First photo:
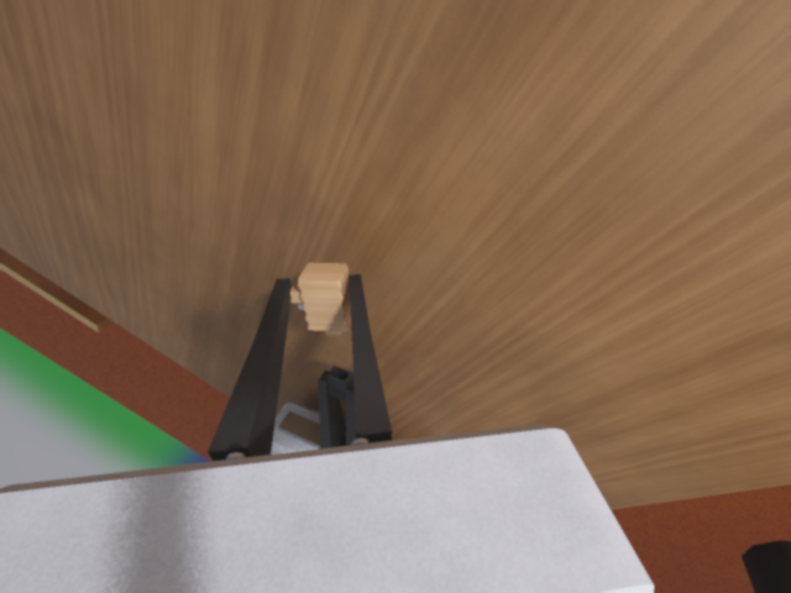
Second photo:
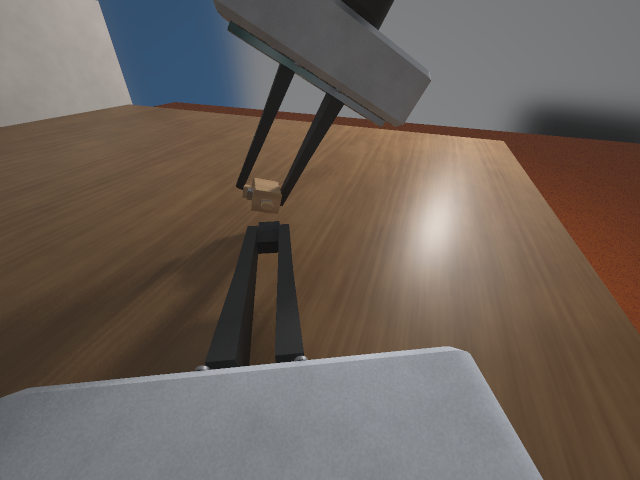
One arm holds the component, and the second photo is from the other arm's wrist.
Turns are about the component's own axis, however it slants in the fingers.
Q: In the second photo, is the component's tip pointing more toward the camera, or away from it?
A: toward

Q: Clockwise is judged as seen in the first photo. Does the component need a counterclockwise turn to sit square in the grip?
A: yes

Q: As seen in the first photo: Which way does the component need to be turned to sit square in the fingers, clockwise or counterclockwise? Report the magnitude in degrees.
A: counterclockwise, 14°

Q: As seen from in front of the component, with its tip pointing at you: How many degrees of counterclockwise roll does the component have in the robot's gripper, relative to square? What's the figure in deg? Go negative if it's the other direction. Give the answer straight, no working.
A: 14
